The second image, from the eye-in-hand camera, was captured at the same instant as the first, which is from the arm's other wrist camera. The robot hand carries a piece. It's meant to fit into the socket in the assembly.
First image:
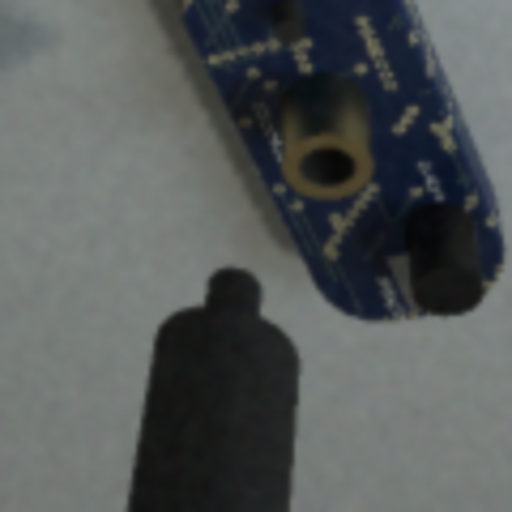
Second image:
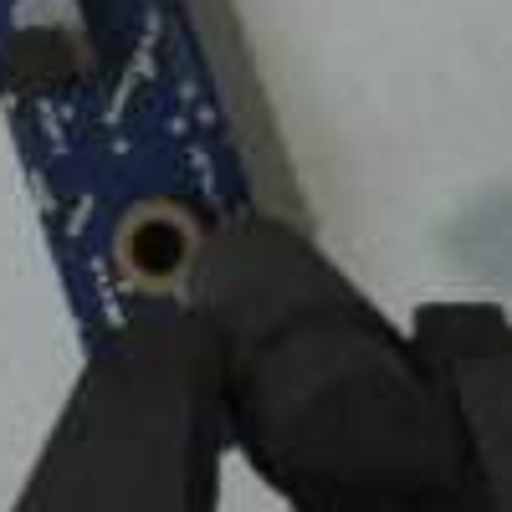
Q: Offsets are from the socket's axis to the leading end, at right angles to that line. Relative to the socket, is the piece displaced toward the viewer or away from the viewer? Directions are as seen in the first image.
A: Toward the viewer
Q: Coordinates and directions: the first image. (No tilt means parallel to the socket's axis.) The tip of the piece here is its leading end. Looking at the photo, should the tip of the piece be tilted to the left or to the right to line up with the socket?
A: To the left.
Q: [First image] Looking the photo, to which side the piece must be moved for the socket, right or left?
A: Right
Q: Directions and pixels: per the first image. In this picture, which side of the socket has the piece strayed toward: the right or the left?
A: It has strayed toward the left.
